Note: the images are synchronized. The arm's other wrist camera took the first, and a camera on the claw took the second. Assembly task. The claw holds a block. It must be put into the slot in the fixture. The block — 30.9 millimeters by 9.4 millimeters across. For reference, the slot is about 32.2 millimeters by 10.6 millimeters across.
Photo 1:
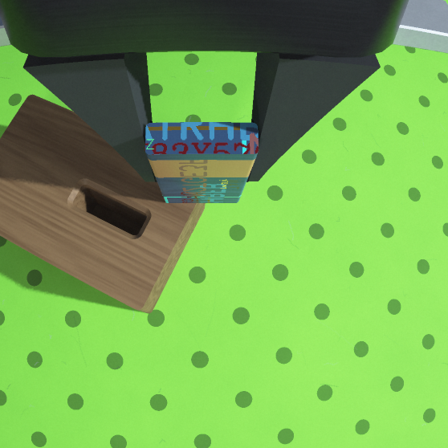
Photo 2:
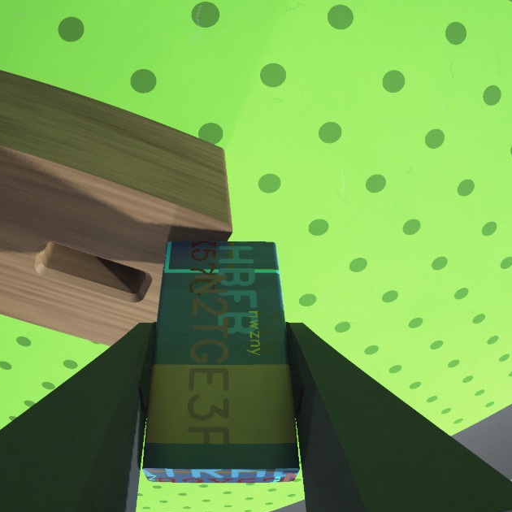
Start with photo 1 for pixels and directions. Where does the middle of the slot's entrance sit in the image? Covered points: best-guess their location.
[108, 208]
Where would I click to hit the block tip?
[201, 192]
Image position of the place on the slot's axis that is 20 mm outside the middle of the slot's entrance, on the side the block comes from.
[99, 193]
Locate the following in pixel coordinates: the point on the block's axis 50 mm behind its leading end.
[201, 153]
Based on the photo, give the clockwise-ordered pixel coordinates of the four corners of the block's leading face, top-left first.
[164, 181], [238, 181], [239, 203], [164, 203]
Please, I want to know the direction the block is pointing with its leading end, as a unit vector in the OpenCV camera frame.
[-0.01, 0.11, 0.99]
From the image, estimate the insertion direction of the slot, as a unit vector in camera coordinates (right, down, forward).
[-0.04, 0.18, 0.98]
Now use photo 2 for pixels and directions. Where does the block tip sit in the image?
[221, 253]
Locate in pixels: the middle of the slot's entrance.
[92, 273]
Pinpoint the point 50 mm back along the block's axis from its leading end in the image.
[221, 415]
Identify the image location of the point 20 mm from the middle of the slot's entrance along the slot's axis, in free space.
[80, 322]
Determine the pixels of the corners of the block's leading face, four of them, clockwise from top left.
[165, 241], [276, 241], [273, 265], [168, 265]
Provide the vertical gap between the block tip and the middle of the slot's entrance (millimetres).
1.0 mm
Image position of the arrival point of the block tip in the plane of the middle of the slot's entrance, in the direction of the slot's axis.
[220, 251]
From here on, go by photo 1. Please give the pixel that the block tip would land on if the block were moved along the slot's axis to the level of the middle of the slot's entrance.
[201, 192]
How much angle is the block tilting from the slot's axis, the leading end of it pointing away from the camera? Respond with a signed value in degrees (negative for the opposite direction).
4
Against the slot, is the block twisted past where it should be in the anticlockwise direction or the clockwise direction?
anticlockwise
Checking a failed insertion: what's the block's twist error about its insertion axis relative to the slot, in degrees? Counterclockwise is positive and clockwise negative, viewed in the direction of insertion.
26°
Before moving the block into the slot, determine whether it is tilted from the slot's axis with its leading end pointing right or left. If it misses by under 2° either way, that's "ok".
right
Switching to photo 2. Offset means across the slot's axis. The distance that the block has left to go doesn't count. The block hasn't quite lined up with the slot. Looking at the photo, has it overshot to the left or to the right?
It has overshot to the right.
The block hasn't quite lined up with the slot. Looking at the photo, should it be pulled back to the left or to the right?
It should be pulled back to the left.
